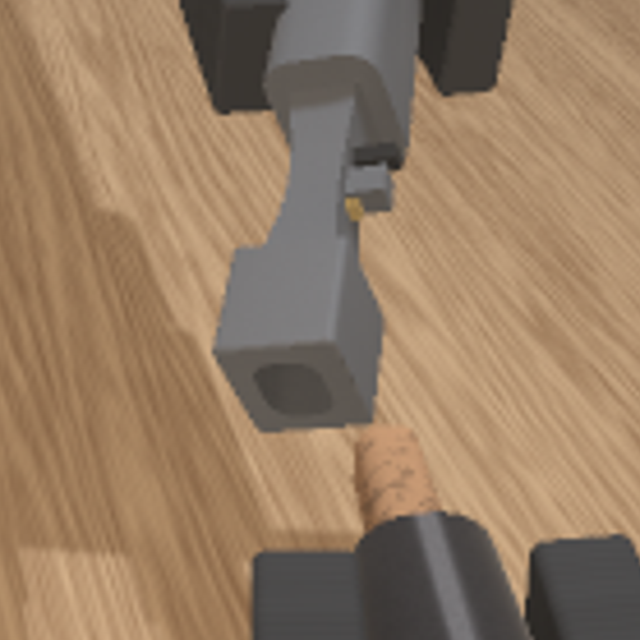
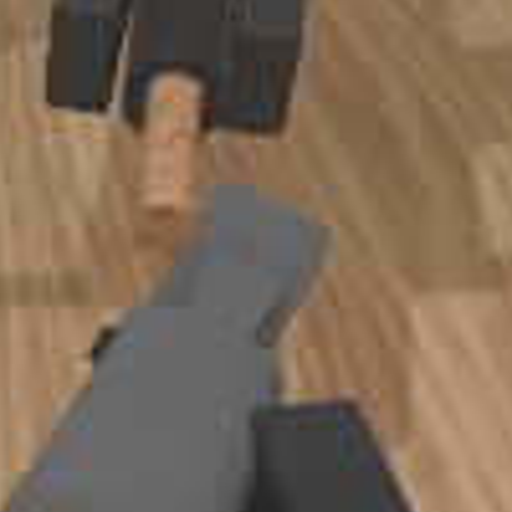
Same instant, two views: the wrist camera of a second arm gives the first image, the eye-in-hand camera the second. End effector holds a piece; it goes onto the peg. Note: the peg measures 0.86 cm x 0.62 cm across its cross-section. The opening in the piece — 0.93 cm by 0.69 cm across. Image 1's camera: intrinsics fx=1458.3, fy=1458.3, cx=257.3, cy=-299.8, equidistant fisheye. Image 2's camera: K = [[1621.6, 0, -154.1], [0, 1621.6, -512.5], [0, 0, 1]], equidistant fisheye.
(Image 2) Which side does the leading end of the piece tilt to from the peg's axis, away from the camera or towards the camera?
Away

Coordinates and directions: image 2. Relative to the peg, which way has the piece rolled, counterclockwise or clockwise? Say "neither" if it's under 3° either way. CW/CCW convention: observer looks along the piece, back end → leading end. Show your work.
Across its leading end, its midline runs from (189,233) to (297,288)
Matched to the peg, that would run from (183,249) to (303,272)
So it's rolled about 18° clockwise
Answer: Clockwise

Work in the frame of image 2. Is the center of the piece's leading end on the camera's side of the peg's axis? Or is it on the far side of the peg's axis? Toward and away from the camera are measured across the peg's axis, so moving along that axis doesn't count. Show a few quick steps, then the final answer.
Image 2: leading end at (243,261), peg at (162,231)
Image 1: leading end at (293,390), peg at (385,463)
Let g be the gap along the axis, d the offset away from image 2's camera, and s the offset to the right in image 2
s ≈ 8.7 mm
In image 2 it looks 2.7 mm out along the axis: 0.75 g + 0.66 d - 0.02 s = 2.7
In image 1 it looks 9.7 mm out along the axis: 0.52 g - 0.81 d + 0.29 s = 9.7
Solving: g = 7.4 mm, d = -4.1 mm
Answer: Camera's side

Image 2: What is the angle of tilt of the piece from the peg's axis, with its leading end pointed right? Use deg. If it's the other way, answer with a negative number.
9

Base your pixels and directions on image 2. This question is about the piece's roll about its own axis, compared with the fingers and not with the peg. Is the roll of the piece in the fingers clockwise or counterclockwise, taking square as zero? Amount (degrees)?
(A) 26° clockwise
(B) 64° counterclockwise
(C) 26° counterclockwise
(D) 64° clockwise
A
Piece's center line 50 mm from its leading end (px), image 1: (345,63)
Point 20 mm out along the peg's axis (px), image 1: (360,374)
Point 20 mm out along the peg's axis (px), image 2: (148,376)
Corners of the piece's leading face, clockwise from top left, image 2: (223,173), (332,229), (262,345), (156,290)
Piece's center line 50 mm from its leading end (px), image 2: (136,477)
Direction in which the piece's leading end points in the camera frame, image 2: [0.38, 0.11, 0.92]
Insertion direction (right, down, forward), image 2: [0.21, -0.38, 0.90]
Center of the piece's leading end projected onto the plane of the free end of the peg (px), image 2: (245,208)
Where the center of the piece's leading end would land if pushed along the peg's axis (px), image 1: (300,425)

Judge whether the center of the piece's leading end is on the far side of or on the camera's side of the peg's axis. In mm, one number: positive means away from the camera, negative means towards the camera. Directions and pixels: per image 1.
-6.4

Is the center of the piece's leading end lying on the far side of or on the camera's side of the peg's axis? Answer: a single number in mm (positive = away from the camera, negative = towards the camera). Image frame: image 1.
-6.4
